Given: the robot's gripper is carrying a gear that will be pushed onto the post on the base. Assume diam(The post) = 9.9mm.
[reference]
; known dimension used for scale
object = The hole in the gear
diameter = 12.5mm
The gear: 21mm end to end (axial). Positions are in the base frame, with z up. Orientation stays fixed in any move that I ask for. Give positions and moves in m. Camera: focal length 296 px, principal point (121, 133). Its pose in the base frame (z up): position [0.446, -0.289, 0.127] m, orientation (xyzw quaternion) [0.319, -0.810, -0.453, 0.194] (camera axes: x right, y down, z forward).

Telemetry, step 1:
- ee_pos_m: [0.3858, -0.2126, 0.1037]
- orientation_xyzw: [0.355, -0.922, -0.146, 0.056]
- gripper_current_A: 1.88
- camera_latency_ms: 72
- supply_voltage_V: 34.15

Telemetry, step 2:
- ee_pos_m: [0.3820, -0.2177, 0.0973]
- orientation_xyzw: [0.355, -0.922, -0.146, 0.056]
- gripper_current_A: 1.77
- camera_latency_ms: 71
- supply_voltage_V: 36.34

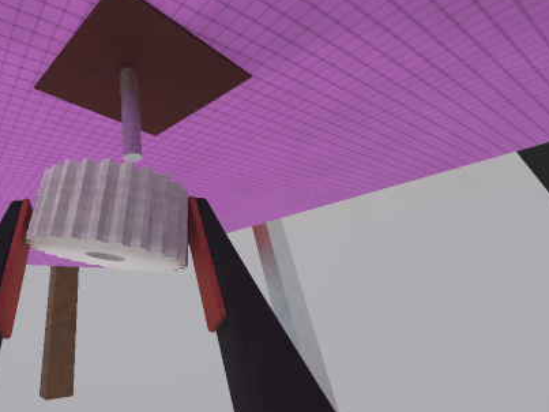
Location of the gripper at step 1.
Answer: [0.3858, -0.2126, 0.1037]
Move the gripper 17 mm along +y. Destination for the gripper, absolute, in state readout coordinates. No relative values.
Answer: [0.3820, -0.2007, 0.0973]
